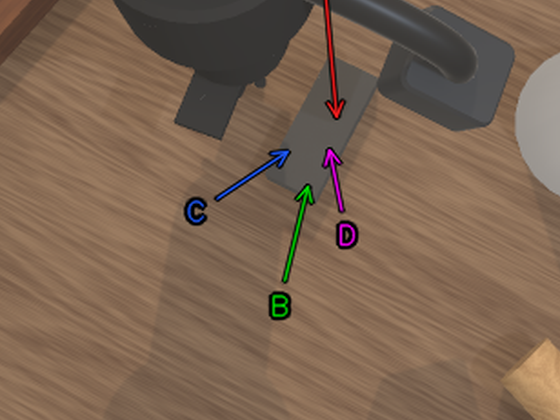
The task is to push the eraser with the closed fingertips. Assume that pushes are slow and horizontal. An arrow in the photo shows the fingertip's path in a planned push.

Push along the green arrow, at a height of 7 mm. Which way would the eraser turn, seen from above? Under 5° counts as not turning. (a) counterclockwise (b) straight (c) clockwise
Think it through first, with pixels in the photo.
The push goes from [284, 281] to [307, 186].
In the photo, it goes mostly up.
The center of mass is at [322, 128].
The push's line passes through the center of mass.
Pushing up, through the center of mass, slides it with almost no turn.
Answer: b
